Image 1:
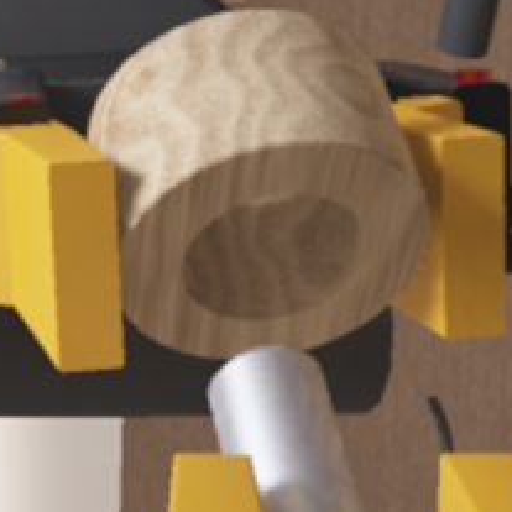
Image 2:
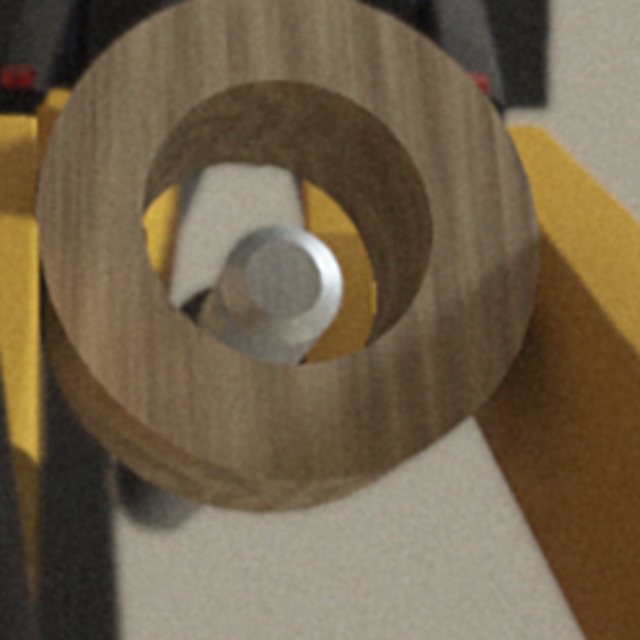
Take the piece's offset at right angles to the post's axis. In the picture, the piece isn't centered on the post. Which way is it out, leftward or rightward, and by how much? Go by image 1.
Rightward, 4 mm
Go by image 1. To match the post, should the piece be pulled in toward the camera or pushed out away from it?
Pulled in
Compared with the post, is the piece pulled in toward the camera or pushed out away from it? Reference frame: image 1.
Pushed out
